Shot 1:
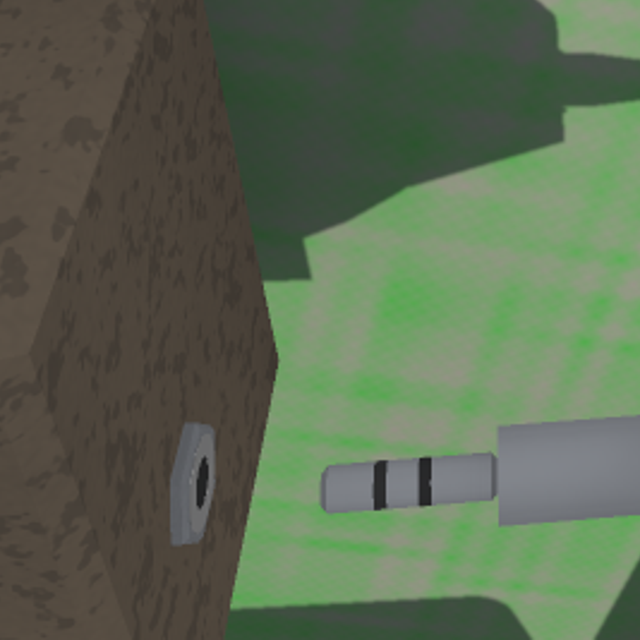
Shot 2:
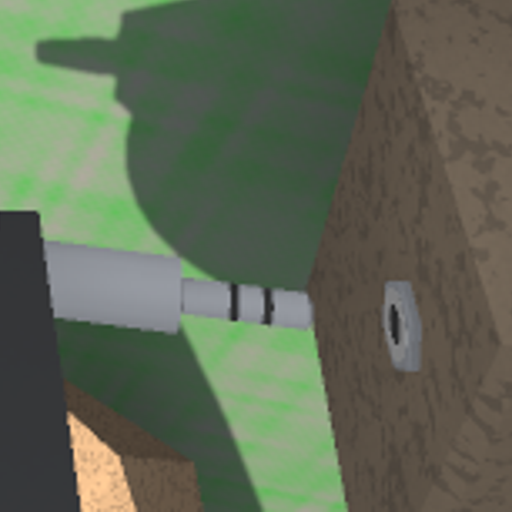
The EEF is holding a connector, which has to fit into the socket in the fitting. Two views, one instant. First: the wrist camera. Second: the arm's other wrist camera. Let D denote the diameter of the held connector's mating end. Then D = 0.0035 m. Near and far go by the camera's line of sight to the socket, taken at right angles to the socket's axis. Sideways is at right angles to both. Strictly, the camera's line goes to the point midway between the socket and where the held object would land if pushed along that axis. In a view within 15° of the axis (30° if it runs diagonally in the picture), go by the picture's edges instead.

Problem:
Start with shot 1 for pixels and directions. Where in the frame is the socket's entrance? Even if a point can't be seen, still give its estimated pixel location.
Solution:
(201, 482)
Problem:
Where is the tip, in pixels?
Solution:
(321, 489)
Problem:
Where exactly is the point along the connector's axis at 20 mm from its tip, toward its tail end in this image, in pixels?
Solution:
(572, 469)
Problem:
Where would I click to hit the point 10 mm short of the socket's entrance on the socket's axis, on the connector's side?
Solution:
(329, 478)
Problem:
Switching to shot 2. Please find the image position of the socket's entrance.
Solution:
(395, 324)
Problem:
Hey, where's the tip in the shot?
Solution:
(310, 312)
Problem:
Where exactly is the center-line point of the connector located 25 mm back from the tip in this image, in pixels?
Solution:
(74, 281)
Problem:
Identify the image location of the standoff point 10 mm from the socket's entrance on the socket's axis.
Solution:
(300, 319)
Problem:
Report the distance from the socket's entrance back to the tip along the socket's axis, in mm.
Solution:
9 mm
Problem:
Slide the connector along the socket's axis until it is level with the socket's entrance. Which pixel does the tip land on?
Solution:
(398, 317)
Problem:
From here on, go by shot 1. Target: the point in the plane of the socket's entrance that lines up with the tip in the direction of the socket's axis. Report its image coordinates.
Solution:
(204, 494)
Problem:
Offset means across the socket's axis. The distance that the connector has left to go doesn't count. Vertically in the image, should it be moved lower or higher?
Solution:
Higher
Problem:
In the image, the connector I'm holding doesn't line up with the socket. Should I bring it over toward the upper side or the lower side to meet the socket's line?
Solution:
upper
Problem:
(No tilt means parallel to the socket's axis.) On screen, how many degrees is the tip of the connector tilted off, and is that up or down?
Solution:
2°, down
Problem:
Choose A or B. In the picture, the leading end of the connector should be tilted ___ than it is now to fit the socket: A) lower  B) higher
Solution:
B
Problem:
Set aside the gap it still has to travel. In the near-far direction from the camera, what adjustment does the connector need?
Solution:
Move it nearer the camera.
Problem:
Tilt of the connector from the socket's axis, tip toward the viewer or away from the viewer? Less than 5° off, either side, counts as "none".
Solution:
none
